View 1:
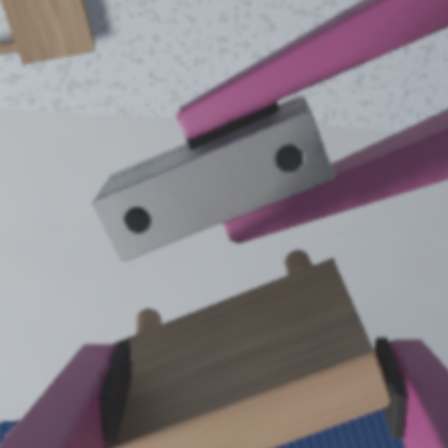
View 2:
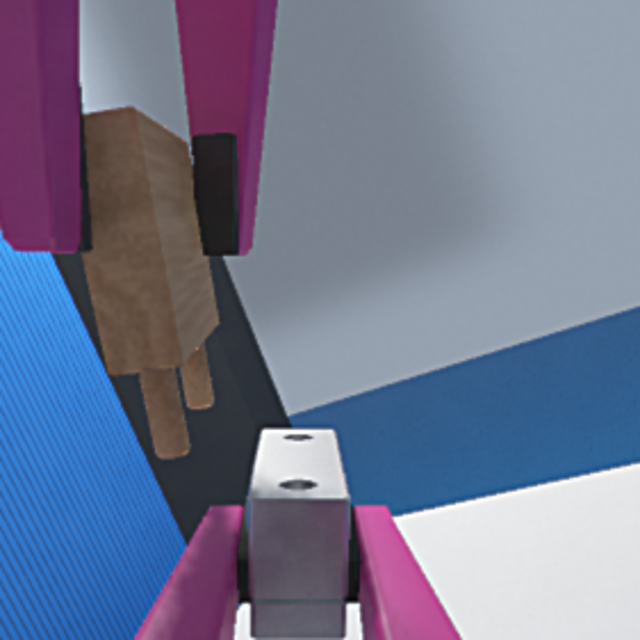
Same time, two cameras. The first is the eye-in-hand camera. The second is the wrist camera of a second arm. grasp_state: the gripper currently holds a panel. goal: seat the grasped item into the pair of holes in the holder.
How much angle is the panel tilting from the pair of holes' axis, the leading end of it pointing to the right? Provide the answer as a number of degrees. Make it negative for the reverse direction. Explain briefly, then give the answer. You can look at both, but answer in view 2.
Leading end at (189,427)
50 mm back along its center line: (132,135)
If it were straight, that would be at (177,134)
The difference has a component of 43.8 px to the left
At about 6.05 px/mm, that's 43.8 / 6.05 = 7.2 mm
Its tail end leans asin(7.2 / 50) = 8° that way, so its leading end points to the right
Final answer: 8
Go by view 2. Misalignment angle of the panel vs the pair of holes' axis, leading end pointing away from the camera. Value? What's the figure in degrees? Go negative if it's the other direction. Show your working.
If it were straight, the panel would be seen about 79° from end-on
It's seen about 77° from end-on
Its tail end leans 79 - 77 = 2° nearer to the camera, so its leading end points further from the camera
Final answer: 2
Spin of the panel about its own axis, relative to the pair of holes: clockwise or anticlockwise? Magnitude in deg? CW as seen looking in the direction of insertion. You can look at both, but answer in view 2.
Clockwise, 1°
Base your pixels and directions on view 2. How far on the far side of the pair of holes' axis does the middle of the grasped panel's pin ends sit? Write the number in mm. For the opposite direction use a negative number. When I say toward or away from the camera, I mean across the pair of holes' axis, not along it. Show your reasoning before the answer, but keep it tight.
View 2: leading end at (189,427), pair of holes at (298,458)
View 1: leading end at (221,289), pair of holes at (212,189)
Let g be the gap along the axis, d the offset away from view 2's camera, and s the offset to the right in view 2
s ≈ -19.9 mm
In view 2 it looks 5.7 mm out along the axis: 0.97 g + 0.23 d + 0.02 s = 5.7
In view 1 it looks 5.5 mm across the axis (right is positive): -0.81 d - 0.59 s = 5.5
Solving: g = 4.5 mm, d = 7.7 mm
Final answer: 7.7
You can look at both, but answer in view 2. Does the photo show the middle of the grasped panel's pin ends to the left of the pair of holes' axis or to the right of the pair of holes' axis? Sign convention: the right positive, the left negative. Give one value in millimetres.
-19.9
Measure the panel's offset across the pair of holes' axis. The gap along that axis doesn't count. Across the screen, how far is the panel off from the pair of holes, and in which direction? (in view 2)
19.9 mm to the left
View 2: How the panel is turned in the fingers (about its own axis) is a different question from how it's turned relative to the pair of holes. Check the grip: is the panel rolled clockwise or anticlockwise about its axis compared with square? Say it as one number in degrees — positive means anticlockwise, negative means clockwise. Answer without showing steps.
20
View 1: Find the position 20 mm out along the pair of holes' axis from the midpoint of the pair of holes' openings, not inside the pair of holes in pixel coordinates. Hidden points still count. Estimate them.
(208,216)
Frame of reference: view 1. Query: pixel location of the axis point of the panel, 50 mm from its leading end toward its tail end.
(243,429)
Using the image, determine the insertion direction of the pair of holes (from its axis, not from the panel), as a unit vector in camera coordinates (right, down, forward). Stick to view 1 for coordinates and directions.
[0.01, -0.43, 0.90]
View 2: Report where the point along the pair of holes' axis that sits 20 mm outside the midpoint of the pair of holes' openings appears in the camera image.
(298,345)
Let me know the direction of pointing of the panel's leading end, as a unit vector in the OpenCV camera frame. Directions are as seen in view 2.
[0.14, 0.93, 0.33]
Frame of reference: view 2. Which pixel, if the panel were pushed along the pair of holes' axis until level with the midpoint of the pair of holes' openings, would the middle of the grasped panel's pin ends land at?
(190,450)
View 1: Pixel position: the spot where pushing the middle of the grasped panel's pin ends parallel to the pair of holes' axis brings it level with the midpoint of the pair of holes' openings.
(222,282)
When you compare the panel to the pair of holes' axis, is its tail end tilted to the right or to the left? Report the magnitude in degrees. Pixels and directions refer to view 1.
Right, 6°
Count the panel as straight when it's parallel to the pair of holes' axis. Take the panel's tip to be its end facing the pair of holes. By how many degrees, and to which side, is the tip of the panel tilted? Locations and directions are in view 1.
6° to the left
